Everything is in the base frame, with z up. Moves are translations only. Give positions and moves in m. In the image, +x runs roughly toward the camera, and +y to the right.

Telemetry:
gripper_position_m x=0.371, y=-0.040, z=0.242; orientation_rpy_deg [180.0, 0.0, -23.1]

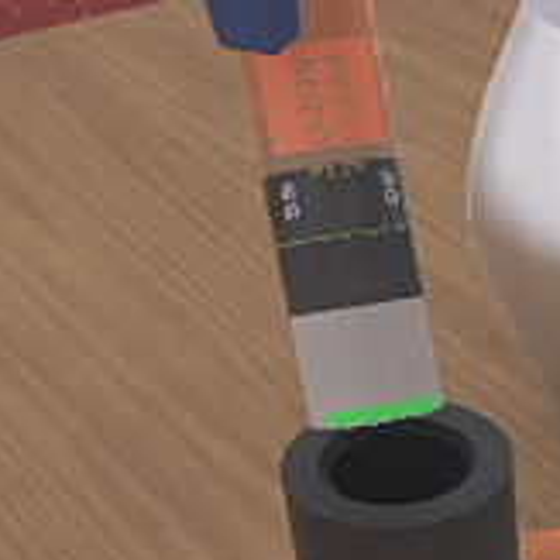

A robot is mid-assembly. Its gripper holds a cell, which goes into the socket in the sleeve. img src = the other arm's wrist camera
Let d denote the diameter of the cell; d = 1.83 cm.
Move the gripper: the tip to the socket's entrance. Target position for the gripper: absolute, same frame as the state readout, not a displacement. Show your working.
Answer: Now at x=0.371, y=-0.040, z=0.242
Move by x=0.004, y=0.002, z=-0.004
x: 0.371 + 0.004 = 0.375
y: -0.040 + 0.002 = -0.038
z: 0.242 - 0.004 = 0.238
Answer: x=0.375, y=-0.038, z=0.238

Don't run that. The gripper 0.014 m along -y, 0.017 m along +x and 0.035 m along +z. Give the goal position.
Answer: x=0.388, y=-0.054, z=0.277
